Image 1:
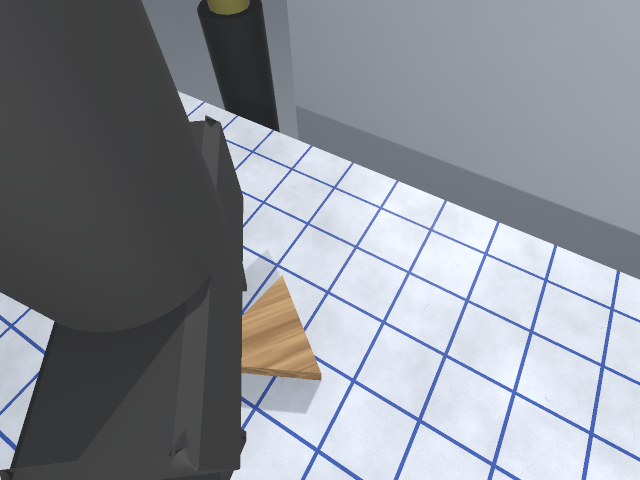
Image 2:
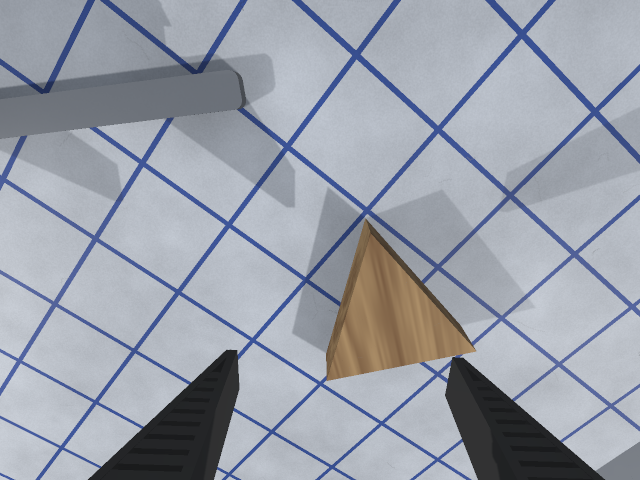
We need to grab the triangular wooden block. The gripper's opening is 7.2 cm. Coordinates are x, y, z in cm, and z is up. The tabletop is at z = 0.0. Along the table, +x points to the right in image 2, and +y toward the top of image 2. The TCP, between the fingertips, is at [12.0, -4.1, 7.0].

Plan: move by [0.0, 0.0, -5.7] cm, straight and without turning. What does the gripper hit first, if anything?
The triangular wooden block

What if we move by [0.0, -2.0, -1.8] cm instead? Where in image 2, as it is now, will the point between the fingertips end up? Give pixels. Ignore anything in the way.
[340, 382]
